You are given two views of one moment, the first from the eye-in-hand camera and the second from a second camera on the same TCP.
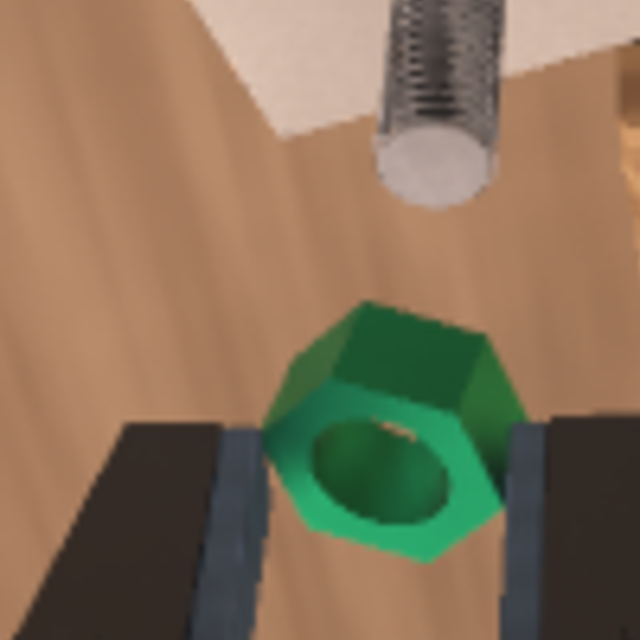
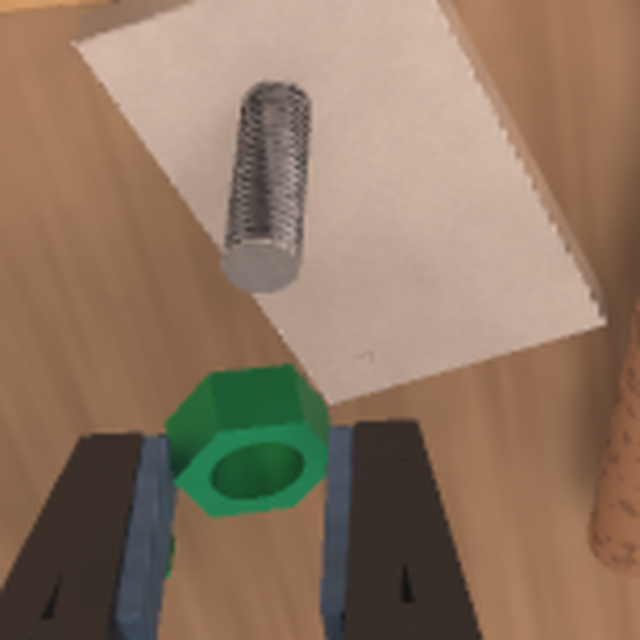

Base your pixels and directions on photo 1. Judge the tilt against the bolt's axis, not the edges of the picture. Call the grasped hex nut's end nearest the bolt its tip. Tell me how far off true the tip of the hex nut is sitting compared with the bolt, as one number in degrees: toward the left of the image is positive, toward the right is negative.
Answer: -13°

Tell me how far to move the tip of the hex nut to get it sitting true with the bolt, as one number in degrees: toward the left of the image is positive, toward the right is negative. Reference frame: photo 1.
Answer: 13°
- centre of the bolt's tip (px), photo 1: x=434, y=167
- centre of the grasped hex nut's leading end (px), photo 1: x=414, y=388
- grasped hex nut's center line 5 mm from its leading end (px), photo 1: x=380, y=471
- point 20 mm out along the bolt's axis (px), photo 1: x=404, y=507
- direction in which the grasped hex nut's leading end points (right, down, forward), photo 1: [0.20, -0.54, 0.82]
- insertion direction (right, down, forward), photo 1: [-0.02, -0.62, 0.79]
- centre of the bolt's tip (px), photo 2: x=260, y=268
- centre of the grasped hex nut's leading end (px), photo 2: x=245, y=409
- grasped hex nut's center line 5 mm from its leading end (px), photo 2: x=257, y=470
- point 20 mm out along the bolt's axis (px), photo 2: x=237, y=487
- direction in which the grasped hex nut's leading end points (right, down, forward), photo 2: [-0.25, -0.65, 0.72]
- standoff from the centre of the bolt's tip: 13.5 mm
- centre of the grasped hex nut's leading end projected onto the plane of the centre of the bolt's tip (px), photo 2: x=260, y=267
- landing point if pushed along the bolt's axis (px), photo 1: x=434, y=168
